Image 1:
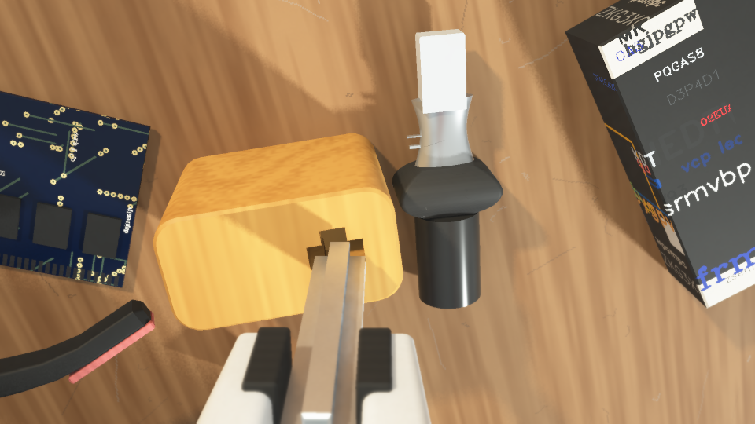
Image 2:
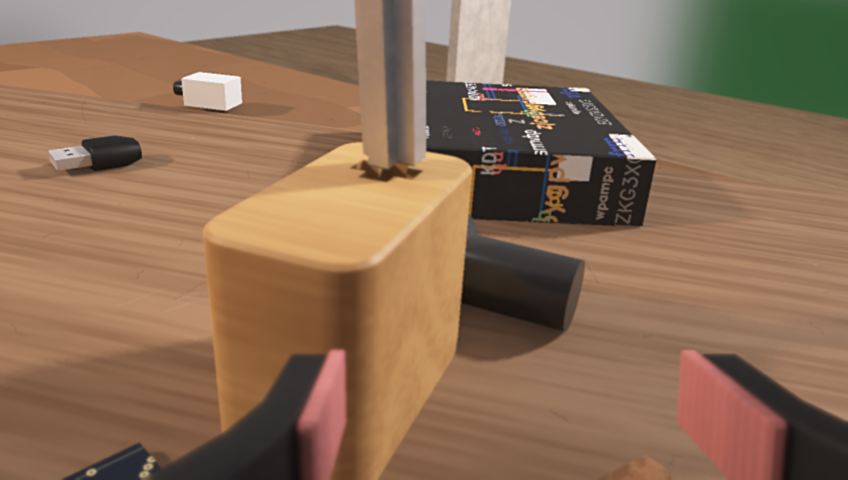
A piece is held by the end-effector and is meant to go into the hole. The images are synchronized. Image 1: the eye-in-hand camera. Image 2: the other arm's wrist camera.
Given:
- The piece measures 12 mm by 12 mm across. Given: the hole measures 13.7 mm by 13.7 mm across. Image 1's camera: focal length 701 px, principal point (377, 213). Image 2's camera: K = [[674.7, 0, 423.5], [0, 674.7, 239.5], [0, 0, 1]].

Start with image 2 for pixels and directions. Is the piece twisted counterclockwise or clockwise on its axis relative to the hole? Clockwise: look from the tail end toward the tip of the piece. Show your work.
Across its tip, its midline runs from (371, 152) to (418, 163)
Matched to the hole, that would run from (369, 153) to (419, 161)
So it's rolled about 8° clockwise
Answer: clockwise
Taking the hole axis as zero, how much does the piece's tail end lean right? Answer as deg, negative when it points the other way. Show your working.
Tip at (394, 157)
20 mm back along its center line: (391, 58)
If it were straight, that would be at (398, 56)
The difference has a component of 6.6 px left
At about 5.36 px/mm, that's 6.6 / 5.36 = 1.2 mm
Its tail end leans asin(1.2 / 20) = 3° that way, so its tip points right
Answer: -3
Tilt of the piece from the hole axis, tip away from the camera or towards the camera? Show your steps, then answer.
Tip at (394, 157)
20 mm back along its center line: (391, 58)
If it were straight, that would be at (398, 56)
The difference has a component of 1.9 px towards the camera
At about 1.0 px/mm, that's 1.9 / 1.0 = 1.9 mm
Its tail end leans asin(1.9 / 20) = 5° that way, so its tip points away from the camera
Answer: away
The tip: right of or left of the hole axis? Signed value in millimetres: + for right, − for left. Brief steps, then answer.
Tip at (394, 157), hole at (386, 169)
Gap along the axis ≈ 2.5 mm
Pushed straight in, it lands at (394, 169)
Its miss has a component of 7.4 px right
Scale that way ≈ 4.95 px/mm
Offset = 7.4 / 4.95 = 1.5 mm
Answer: 1.5
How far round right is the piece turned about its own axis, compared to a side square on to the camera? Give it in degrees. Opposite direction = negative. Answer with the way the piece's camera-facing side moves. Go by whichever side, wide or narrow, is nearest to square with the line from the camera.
-32
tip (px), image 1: (340, 263)
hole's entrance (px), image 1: (336, 254)
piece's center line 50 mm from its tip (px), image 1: (324, 392)
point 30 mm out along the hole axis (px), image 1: (343, 319)
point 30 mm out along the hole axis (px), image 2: (391, 14)
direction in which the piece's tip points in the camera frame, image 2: [0.01, 0.86, 0.52]
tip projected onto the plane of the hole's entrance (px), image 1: (339, 258)
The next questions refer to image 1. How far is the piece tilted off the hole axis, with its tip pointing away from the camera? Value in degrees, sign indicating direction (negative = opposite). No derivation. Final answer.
1
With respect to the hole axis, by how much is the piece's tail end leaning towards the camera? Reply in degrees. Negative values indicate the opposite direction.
1
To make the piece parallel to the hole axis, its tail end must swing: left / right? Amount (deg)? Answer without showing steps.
right, 6°
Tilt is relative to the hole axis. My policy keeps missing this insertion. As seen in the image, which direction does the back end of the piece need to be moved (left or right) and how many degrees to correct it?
Right, 6 degrees
